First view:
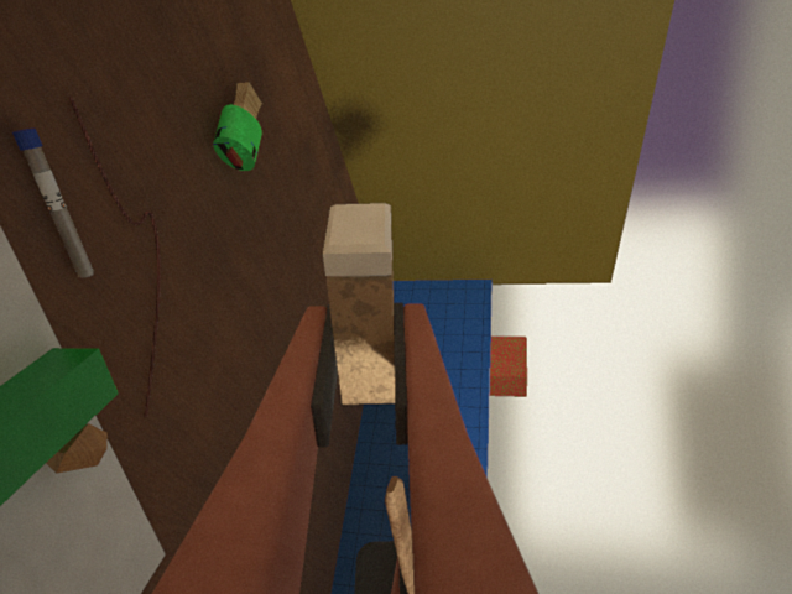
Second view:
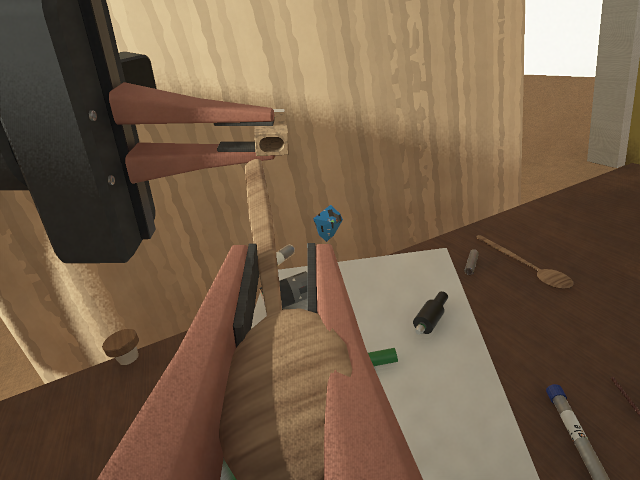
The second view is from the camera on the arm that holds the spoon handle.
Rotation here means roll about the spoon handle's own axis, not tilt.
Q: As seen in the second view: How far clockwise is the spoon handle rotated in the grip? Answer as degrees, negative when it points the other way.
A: -22
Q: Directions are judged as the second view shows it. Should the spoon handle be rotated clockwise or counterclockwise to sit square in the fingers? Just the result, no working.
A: clockwise
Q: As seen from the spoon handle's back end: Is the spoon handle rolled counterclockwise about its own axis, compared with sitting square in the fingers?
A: yes
